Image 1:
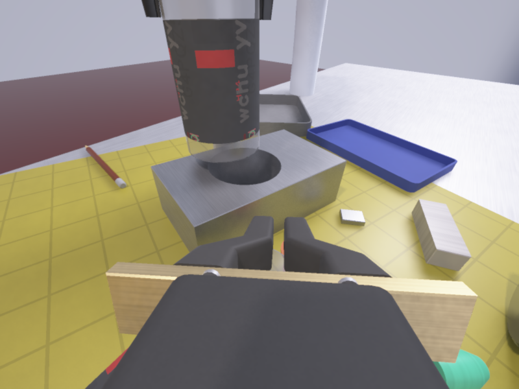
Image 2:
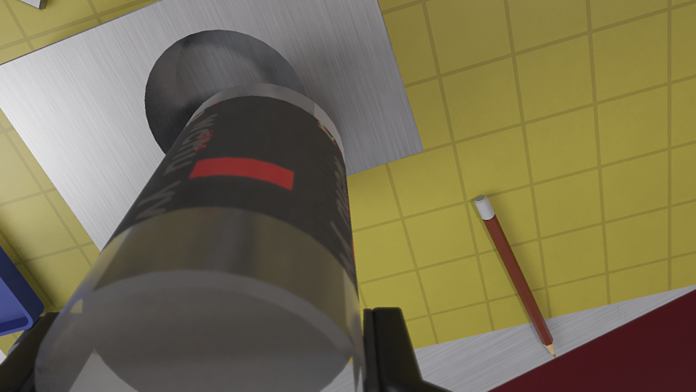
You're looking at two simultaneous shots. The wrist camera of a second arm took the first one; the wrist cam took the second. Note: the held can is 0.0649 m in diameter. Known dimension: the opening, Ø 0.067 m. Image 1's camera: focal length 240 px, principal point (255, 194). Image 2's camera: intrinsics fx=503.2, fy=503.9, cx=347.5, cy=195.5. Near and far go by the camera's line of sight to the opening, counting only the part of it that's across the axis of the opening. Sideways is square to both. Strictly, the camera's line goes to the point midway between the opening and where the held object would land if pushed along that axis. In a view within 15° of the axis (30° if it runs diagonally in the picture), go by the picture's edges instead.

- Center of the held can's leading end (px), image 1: (224, 146)
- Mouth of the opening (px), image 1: (244, 164)
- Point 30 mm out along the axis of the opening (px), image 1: (244, 133)
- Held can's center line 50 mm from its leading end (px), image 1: (218, 88)
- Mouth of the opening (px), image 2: (227, 114)
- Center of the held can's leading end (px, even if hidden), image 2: (264, 160)
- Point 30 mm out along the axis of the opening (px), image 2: (211, 140)
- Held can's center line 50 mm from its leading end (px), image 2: (248, 225)
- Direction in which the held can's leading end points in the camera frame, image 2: [-0.05, -0.47, 0.88]
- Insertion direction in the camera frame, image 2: [-0.02, -0.46, 0.89]
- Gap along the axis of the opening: 12 mm
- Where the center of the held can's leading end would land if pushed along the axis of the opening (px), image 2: (268, 149)
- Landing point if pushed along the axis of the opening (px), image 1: (225, 158)
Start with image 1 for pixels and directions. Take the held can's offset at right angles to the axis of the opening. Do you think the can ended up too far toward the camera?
No
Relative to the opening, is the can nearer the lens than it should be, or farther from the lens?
Farther
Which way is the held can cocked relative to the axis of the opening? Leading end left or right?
Right
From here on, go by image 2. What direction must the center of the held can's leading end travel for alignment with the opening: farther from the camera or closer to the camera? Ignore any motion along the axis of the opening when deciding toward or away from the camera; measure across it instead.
Closer
